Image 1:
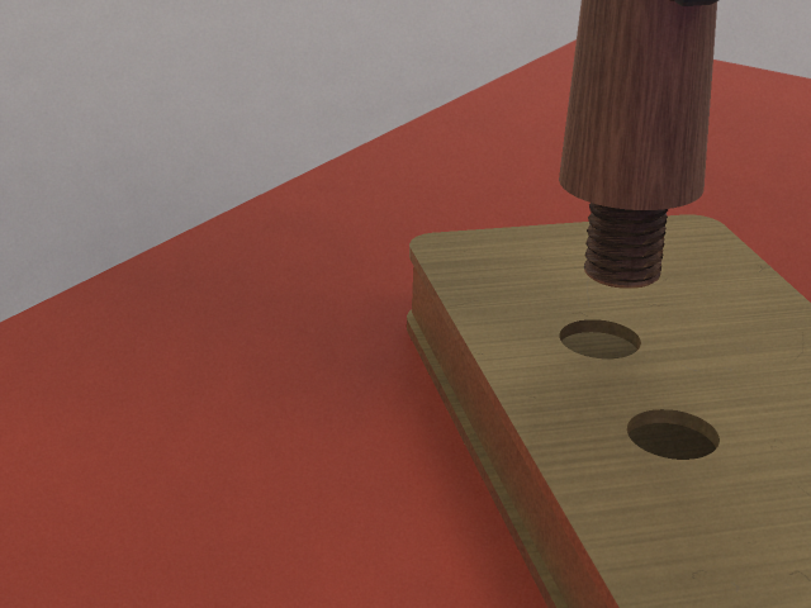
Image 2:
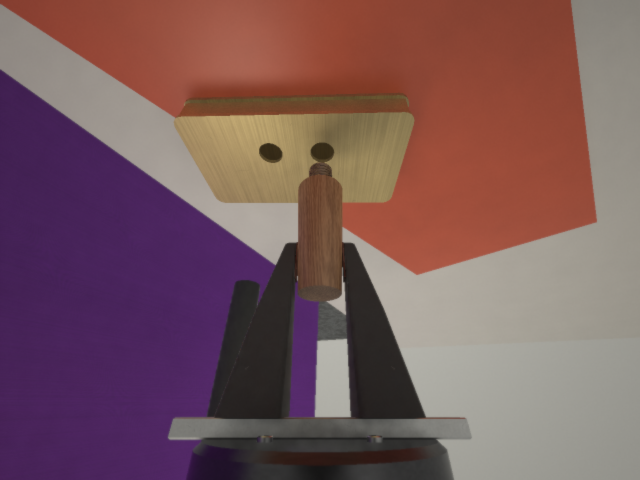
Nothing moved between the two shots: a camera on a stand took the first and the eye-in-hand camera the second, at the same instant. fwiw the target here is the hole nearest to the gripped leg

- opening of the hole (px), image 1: [600, 338]
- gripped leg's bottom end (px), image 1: [622, 273]
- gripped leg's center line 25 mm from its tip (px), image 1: [633, 156]
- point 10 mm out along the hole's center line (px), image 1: [605, 296]
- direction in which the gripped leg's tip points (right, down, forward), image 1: [-0.02, 0.90, 0.44]
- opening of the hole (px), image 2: [322, 152]
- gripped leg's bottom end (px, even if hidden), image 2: [320, 170]
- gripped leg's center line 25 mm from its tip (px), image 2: [320, 198]
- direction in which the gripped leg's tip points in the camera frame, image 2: [0.01, -0.84, 0.55]
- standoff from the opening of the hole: 16 mm
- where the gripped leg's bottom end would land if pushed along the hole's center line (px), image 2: [321, 156]
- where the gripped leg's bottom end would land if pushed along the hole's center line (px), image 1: [613, 339]
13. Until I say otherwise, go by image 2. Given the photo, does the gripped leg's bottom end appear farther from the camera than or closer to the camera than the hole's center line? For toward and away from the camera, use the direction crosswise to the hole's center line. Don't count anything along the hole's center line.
farther
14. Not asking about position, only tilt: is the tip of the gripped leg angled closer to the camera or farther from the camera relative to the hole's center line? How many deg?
1 degree farther
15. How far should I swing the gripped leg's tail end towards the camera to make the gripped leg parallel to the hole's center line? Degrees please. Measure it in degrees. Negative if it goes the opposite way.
-1
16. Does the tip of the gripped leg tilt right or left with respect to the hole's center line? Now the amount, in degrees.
1 degree left
